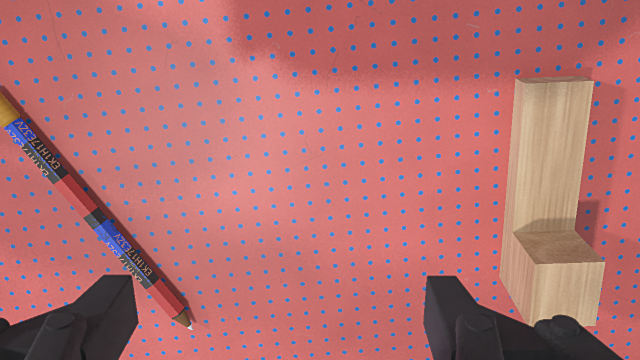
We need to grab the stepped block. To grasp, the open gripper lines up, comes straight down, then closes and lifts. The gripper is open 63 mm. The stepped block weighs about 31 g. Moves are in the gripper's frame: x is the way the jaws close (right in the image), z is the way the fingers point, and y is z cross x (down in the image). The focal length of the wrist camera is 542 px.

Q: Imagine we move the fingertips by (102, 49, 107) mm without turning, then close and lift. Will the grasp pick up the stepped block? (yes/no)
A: yes

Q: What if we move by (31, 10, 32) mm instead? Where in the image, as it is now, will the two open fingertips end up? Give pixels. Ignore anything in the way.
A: (286, 268) and (513, 268)

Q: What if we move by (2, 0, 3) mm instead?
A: (148, 293) and (431, 293)

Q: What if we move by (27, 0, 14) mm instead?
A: (264, 267) and (526, 268)

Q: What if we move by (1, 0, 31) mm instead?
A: (175, 235) and (407, 236)

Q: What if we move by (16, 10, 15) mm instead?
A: (225, 299) and (477, 300)

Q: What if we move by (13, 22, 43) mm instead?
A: (233, 282) and (439, 283)
